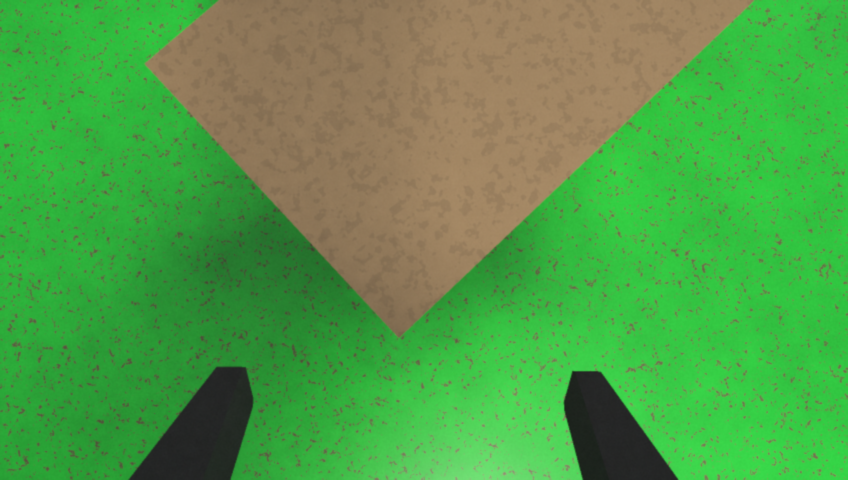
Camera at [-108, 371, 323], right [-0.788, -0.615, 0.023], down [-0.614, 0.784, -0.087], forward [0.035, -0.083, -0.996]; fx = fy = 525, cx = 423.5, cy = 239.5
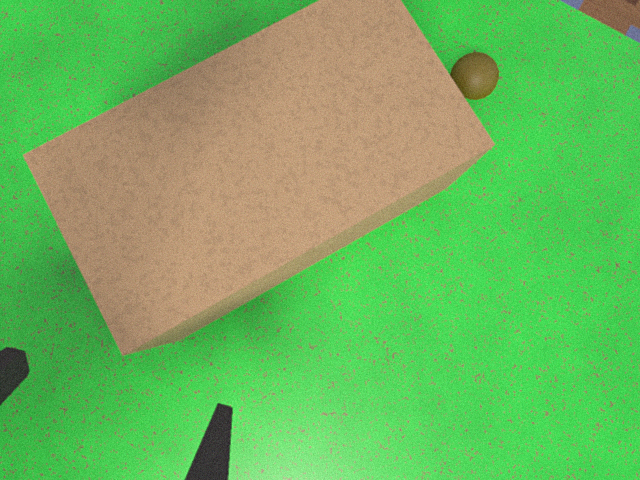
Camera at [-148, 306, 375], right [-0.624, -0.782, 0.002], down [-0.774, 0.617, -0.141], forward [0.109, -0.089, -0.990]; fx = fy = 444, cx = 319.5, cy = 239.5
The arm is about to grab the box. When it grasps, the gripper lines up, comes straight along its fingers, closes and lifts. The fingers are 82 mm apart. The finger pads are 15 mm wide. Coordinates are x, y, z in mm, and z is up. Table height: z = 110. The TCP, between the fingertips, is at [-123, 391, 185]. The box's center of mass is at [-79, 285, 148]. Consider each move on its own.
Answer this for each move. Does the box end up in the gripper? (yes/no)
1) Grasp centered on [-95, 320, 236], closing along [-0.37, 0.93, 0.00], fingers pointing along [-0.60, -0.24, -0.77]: no
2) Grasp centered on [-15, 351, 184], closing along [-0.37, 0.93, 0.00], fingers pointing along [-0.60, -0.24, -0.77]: no
